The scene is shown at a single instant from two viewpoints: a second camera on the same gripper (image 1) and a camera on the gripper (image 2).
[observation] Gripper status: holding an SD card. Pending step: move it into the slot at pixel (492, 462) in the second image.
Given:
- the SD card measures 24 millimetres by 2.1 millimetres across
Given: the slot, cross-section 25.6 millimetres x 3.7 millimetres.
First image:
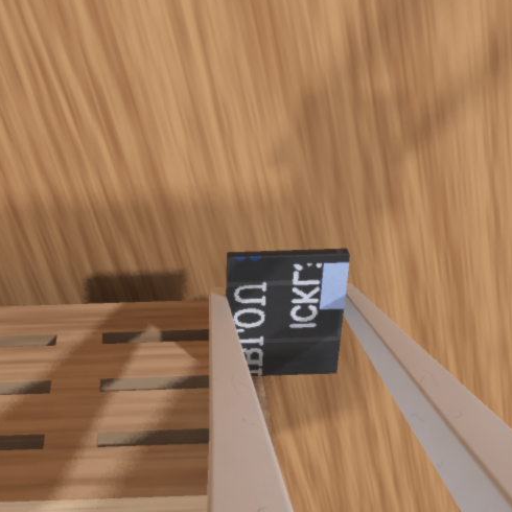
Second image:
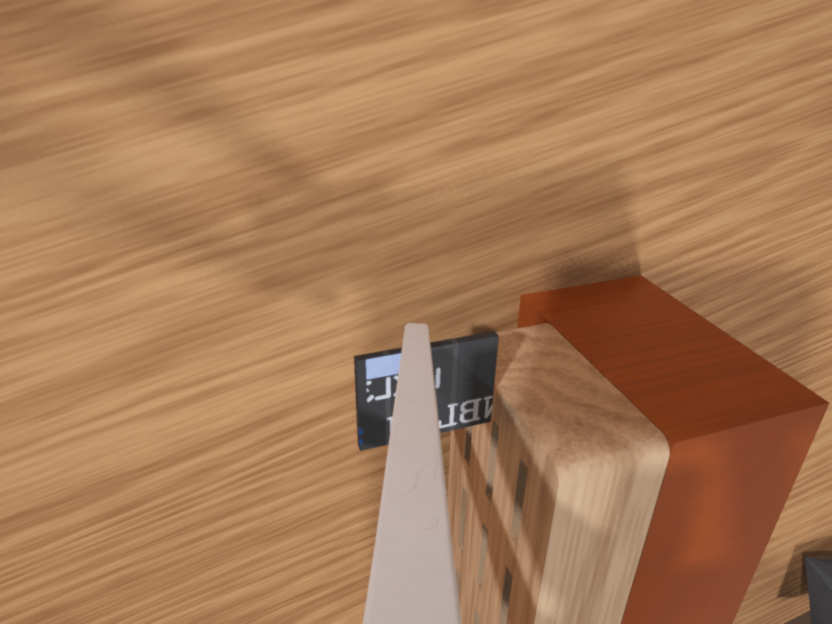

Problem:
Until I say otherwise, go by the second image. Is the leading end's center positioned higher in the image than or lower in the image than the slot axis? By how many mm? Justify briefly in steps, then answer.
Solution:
Leading end at (493, 377), slot at (492, 462)
Gap along the axis ≈ 1.7 mm
Pushed straight in, it lands at (500, 376)
Its miss has a component of 82.3 px toward the top of the picture
Scale that way ≈ 4.26 px/mm
Offset = 82.3 / 4.26 = 19.3 mm
=> higher, 19.3 mm
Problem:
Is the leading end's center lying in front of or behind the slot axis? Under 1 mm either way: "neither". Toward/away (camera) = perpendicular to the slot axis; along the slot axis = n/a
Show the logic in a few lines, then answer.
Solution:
The second image: leading end at (493, 377), slot at (492, 462)
The first image: leading end at (280, 372), slot at (158, 383)
Let g be the gap along the axis, d the offset away from the second image's camera, and s the offset downward in the second image
s ≈ -19.3 mm
In the second image it looks -5.2 mm out along the axis: 0.93 g + 0.35 d + 0.02 s = -5.2
In the first image it looks 26.3 mm across the axis (right is positive): -0.69 d - 0.72 s = 26.3
Solving: g = 1.6 mm, d = -18.0 mm
=> in front
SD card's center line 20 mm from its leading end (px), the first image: (284, 300)
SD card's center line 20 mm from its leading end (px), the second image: (410, 394)
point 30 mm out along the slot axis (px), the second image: (376, 491)
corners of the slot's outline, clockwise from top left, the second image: (492, 418), (499, 427), (491, 504), (485, 494)
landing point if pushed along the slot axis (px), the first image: (279, 378)
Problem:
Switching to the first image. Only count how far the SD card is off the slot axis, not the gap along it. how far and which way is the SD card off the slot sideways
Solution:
26.1 mm right
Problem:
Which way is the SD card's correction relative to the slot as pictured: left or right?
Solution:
Left
